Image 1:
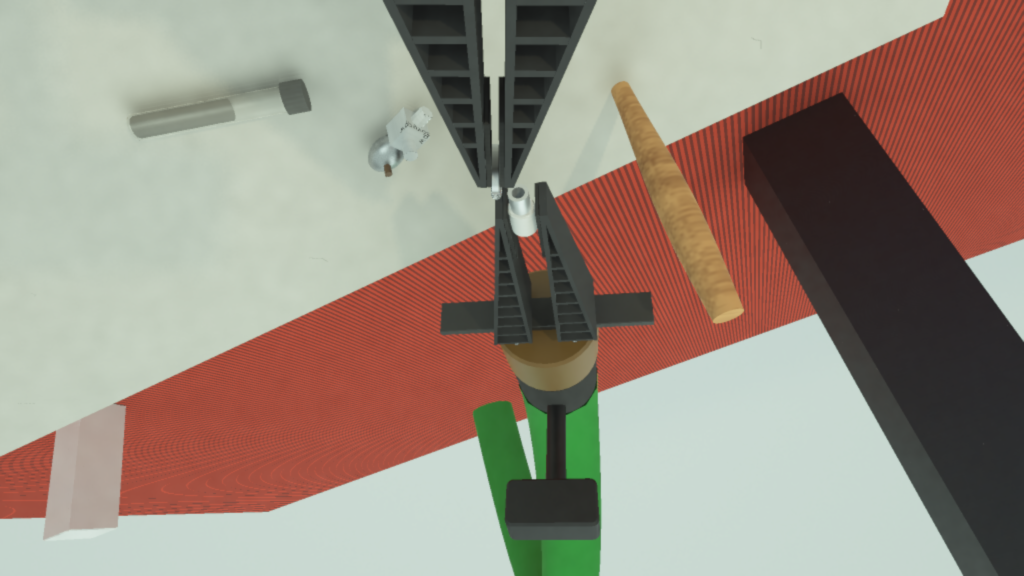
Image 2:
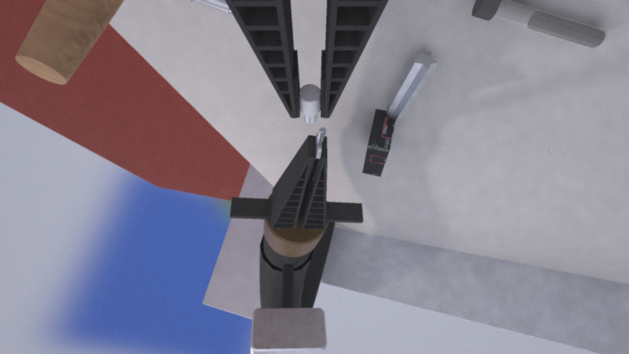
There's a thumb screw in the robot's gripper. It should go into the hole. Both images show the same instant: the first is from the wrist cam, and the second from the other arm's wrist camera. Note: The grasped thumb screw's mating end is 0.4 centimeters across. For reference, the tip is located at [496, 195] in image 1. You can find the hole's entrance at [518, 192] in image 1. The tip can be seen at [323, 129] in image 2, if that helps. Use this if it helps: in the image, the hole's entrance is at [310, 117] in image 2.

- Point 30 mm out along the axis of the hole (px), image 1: [506, 140]
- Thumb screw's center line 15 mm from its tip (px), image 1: [495, 173]
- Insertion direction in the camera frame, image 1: [0.13, 0.42, 0.90]
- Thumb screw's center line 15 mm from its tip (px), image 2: [318, 143]
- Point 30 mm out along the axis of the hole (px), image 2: [310, 140]
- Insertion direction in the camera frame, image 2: [0.00, -0.34, -0.94]
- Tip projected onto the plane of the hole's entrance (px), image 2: [323, 124]
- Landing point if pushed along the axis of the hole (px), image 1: [499, 204]

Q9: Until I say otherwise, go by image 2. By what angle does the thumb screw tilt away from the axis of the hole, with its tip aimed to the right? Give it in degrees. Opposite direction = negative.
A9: 8

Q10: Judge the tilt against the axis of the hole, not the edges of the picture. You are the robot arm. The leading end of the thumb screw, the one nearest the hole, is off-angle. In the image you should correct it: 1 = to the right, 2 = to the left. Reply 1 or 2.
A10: 2

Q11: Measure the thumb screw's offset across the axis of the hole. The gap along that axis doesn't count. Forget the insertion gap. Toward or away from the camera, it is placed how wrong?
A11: Too much toward the camera

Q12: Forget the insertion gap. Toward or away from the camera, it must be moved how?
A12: Away from the camera

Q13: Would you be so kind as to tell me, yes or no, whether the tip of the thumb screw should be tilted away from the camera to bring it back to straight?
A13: No

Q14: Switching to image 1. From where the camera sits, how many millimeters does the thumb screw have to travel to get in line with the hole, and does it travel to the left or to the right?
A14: 8.1 mm, to the right

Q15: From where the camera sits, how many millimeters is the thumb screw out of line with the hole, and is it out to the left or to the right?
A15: 8.1 mm, to the left
